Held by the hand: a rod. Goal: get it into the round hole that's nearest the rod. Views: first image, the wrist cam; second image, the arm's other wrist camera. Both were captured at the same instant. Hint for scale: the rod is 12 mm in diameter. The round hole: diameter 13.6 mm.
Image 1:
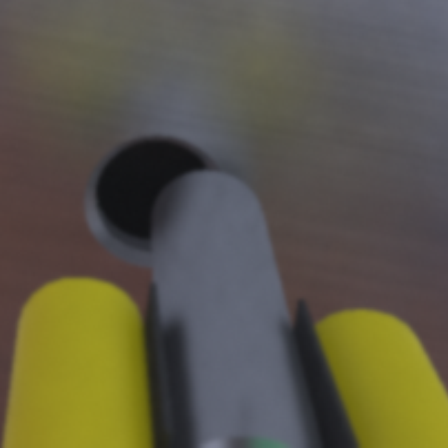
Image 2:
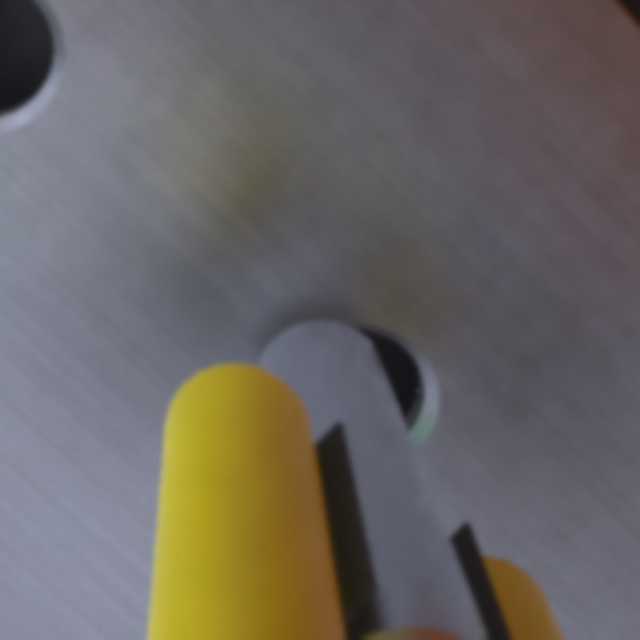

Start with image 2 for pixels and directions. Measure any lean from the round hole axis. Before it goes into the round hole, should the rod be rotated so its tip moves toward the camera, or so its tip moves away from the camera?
It should be rotated so its tip moves away from the camera.
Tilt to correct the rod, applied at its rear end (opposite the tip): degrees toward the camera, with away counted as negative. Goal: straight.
2°
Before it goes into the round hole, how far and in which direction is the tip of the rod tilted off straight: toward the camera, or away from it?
2° toward the camera
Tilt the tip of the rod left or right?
Right
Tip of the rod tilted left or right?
Left
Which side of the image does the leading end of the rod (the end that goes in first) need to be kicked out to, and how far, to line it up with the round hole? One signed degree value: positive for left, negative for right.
-3°
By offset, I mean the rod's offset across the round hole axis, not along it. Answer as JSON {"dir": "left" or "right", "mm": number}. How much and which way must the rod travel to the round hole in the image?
{"dir": "right", "mm": 3.1}
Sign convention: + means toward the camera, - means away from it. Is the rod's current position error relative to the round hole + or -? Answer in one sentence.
The error is +.
